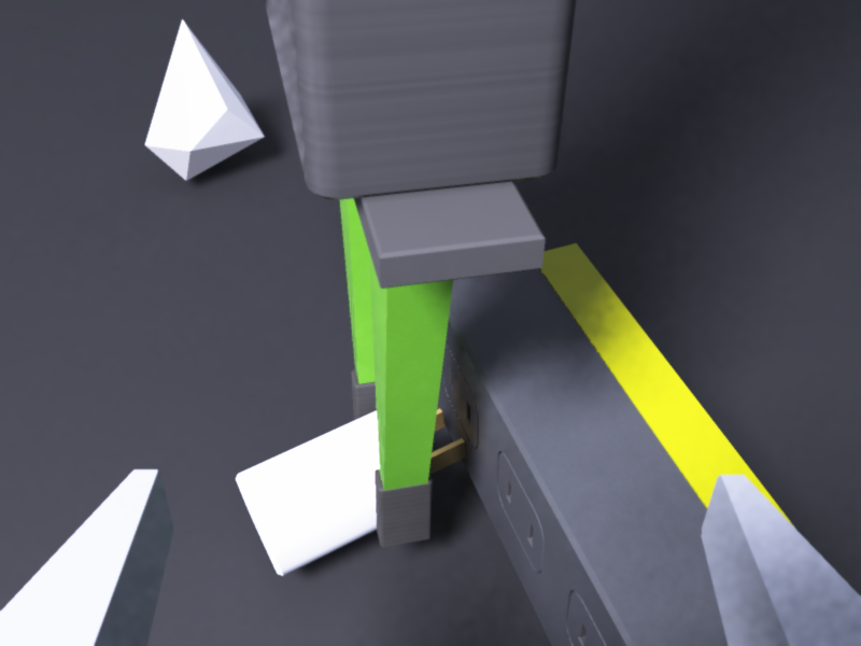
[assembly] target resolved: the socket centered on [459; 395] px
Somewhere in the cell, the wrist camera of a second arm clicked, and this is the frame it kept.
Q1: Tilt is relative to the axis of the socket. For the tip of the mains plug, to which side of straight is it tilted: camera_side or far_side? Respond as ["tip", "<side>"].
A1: ["tip", "far_side"]
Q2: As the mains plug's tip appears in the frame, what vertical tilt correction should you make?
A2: Tip tilted down
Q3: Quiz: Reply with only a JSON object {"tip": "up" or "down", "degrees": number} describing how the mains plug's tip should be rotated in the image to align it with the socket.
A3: {"tip": "down", "degrees": 9}
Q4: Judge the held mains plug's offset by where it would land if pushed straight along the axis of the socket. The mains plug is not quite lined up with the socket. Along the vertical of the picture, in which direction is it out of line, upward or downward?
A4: Downward
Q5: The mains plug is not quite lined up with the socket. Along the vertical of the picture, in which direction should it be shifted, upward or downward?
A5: Upward
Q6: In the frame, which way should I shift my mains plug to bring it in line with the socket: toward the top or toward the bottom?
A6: top
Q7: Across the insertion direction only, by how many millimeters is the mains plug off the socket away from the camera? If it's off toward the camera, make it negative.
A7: +13 mm
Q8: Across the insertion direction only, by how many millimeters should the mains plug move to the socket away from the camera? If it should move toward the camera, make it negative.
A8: -13 mm
